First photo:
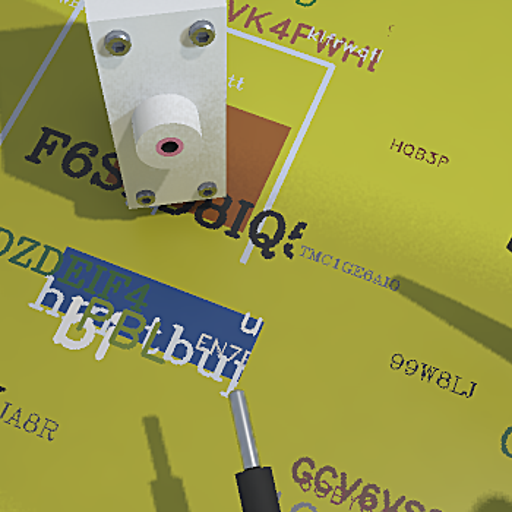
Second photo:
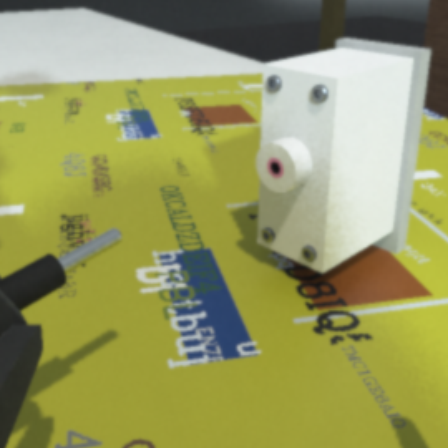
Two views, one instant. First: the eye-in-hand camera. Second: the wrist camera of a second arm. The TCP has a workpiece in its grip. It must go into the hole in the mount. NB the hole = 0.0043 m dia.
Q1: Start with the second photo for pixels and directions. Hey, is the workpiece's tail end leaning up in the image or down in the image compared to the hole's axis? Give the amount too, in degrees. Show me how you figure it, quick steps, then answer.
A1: Tip at (118, 234)
20 mm back along its center line: (48, 273)
If it were straight, that would be at (44, 263)
The difference has a component of 11.2 px down in the image
At about 4.52 px/mm, that's 11.2 / 4.52 = 2.5 mm
Its tail end leans asin(2.5 / 20) = 7° that way, so its tip points up in the image
So: 7 degrees down
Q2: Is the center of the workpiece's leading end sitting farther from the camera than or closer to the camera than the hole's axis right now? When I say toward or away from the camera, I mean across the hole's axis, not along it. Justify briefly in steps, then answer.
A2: The second photo: tip at (118, 234), hole at (275, 168)
The first photo: tip at (235, 390), hole at (169, 147)
Let g be the gap along the axis, d the offset away from the second photo's camera, and s the offset downward in the second photo
s ≈ 1.4 mm
In the second photo it looks 41.2 mm out along the axis: 0.69 g + 0.72 d = 41.2
In the first photo it looks 6.0 mm across the axis (right is positive): -0.87 d + 0.5 s = 6.0
Solving: g = 66.1 mm, d = -6.1 mm
So: Closer
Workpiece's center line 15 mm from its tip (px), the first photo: (250, 457)
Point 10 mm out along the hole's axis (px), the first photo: (175, 181)
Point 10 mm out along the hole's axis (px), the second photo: (254, 176)
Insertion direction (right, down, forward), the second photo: [0.73, -0.24, 0.64]
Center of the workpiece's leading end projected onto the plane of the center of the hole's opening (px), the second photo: (290, 167)
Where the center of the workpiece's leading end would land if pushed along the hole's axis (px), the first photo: (193, 138)
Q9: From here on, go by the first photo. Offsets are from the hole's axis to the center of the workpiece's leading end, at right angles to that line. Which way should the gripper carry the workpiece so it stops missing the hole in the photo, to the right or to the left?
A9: It should carry it to the left.
